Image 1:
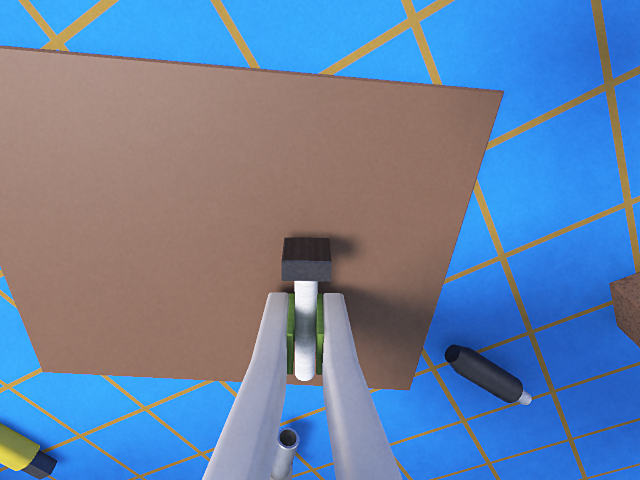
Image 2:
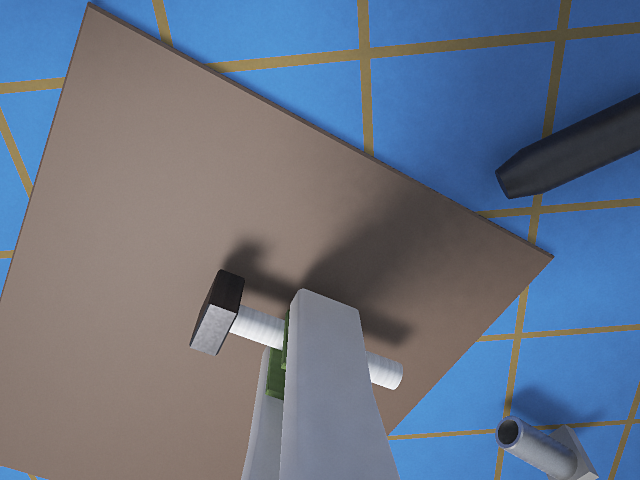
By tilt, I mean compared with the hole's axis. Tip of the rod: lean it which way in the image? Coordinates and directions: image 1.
Left
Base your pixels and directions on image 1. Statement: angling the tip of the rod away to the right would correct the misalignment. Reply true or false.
false
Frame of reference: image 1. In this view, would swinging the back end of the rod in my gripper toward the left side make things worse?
Yes
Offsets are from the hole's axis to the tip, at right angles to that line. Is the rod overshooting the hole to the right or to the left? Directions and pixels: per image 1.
left
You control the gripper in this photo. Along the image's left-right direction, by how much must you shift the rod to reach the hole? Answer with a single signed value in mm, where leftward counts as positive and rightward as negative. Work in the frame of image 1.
-1 mm
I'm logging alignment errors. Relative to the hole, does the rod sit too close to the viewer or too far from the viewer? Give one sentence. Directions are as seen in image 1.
It sits too close to the viewer.
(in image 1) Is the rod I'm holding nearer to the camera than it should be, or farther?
It's nearer than it should be.
